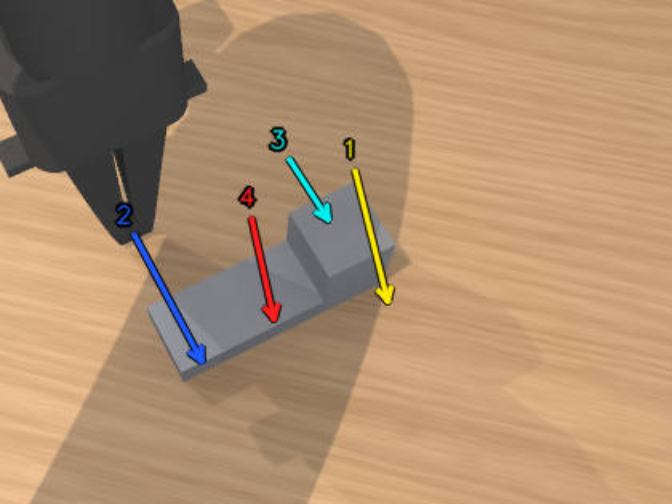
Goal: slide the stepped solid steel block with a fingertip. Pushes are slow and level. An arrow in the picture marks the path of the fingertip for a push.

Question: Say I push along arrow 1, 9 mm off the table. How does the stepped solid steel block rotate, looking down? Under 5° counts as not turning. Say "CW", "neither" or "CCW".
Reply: CW

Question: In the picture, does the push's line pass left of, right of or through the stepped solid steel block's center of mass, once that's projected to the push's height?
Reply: Right of it

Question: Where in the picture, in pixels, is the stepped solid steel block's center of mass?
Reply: (292, 275)

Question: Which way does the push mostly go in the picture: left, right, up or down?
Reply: down
